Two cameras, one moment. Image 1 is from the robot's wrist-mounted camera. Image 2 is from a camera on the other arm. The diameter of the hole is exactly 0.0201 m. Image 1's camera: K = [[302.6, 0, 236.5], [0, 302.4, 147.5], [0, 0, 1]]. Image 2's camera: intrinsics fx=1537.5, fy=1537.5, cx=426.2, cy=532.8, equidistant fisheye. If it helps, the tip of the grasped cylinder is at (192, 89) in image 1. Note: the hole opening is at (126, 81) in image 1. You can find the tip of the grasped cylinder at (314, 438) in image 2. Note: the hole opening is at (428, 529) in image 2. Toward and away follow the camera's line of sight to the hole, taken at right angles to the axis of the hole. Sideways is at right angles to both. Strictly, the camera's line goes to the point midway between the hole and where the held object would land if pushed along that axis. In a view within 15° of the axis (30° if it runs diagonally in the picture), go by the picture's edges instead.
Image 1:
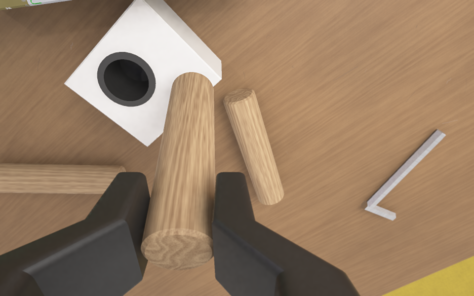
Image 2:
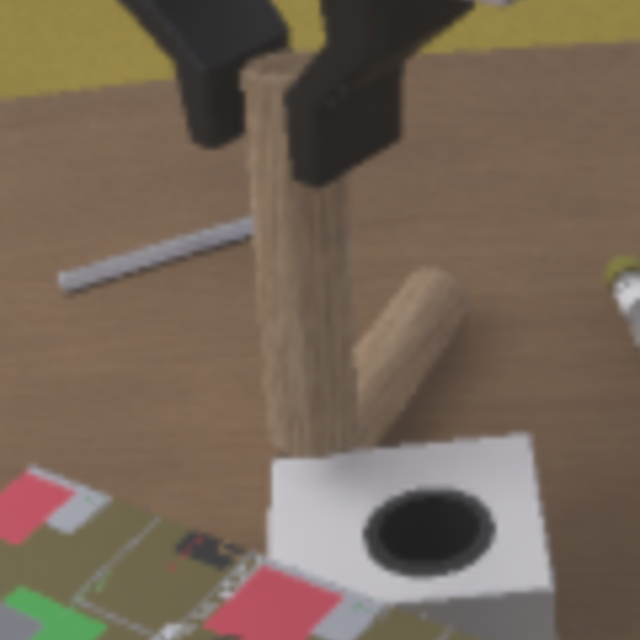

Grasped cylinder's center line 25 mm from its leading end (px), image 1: (190, 123)
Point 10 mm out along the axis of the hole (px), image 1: (120, 89)
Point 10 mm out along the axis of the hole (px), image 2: (424, 489)
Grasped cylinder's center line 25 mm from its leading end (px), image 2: (307, 328)
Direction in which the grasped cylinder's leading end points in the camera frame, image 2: [0.01, 0.83, 0.56]
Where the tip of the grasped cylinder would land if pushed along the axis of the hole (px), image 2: (319, 471)
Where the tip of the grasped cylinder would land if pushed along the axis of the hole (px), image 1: (194, 82)
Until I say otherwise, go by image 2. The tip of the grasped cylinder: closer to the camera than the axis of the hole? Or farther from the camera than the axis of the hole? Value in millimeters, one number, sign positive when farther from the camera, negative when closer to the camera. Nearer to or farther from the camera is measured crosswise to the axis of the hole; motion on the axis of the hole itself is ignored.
23.4
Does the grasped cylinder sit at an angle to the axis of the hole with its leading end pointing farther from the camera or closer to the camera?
Closer
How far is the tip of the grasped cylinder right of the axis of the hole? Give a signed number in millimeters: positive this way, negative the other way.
-20.0
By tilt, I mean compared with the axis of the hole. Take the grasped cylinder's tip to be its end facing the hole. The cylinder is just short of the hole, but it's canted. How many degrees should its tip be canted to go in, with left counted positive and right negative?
-5°
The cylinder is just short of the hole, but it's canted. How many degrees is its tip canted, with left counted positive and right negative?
+5°
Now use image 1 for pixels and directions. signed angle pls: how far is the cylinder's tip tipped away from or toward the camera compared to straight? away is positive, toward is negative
-7°
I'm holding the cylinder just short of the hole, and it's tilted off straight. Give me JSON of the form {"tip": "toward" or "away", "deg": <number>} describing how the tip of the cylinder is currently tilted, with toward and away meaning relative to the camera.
{"tip": "toward", "deg": 7}
